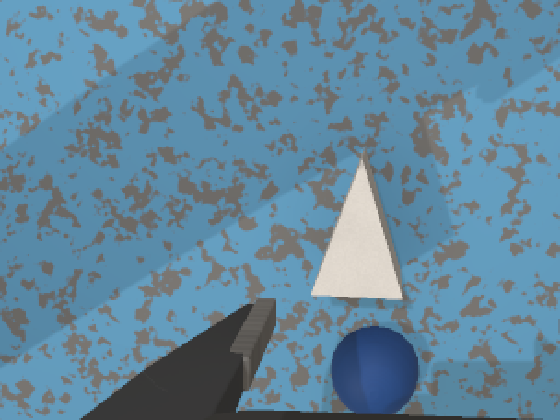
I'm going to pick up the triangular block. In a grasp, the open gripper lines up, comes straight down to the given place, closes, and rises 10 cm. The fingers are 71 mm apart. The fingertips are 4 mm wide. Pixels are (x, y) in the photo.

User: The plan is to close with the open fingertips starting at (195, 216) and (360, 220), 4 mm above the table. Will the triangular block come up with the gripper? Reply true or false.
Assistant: false
